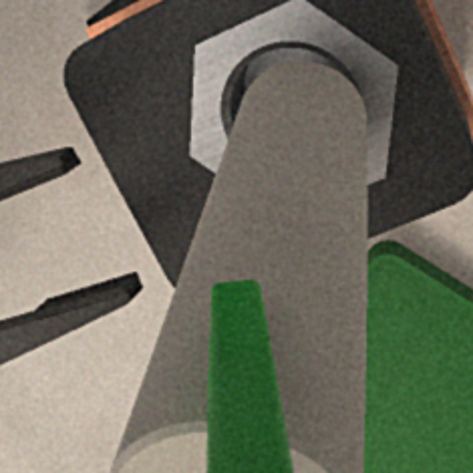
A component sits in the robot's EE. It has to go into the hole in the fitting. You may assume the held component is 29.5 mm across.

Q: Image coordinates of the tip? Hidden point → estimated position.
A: x=302, y=122
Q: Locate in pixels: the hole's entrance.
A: x=291, y=111
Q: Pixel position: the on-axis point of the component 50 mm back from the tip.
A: x=284, y=228
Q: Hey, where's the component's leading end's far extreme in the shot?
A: x=281, y=175
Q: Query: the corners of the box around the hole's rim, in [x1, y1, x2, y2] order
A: [228, 49, 354, 172]
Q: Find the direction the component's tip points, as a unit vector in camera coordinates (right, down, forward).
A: [0.15, -0.39, 0.91]
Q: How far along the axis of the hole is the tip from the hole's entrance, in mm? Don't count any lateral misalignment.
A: 9 mm
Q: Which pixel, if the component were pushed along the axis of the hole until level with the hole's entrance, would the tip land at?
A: x=306, y=111
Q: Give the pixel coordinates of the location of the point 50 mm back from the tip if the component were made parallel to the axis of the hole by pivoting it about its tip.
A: x=274, y=200
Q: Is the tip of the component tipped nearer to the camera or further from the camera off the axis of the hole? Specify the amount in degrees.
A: nearer, 5 degrees
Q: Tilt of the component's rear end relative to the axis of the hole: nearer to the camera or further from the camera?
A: further
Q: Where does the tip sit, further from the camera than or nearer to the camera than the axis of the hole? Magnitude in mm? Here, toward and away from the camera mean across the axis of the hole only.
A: nearer, 1 mm
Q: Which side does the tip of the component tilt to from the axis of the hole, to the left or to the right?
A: left
